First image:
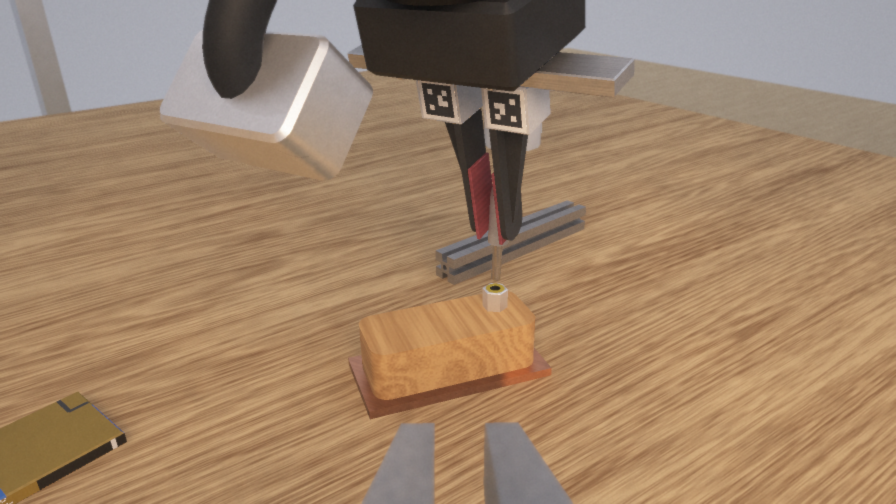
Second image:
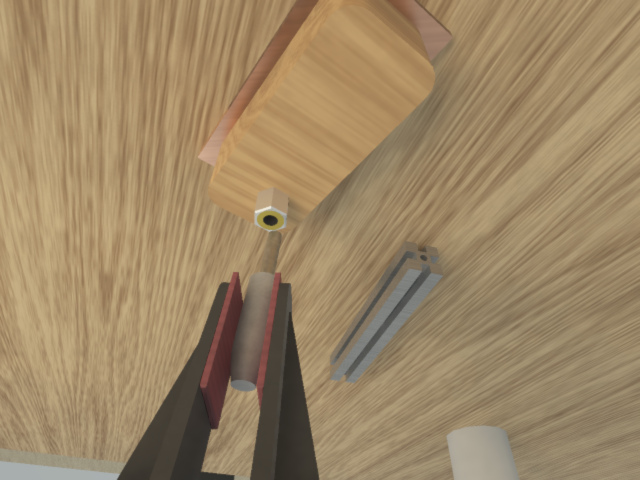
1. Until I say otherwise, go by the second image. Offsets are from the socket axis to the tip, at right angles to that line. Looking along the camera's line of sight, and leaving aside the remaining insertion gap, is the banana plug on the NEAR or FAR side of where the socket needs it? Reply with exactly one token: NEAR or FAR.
FAR
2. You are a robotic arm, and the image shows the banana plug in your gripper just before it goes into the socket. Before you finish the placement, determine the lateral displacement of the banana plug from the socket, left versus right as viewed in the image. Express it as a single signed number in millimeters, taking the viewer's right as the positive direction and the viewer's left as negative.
+1.9 mm
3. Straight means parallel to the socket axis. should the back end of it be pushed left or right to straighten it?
right
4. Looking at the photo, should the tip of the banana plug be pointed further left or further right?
It should be pointed further left.
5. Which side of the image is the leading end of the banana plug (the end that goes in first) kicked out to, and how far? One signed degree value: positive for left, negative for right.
-4°
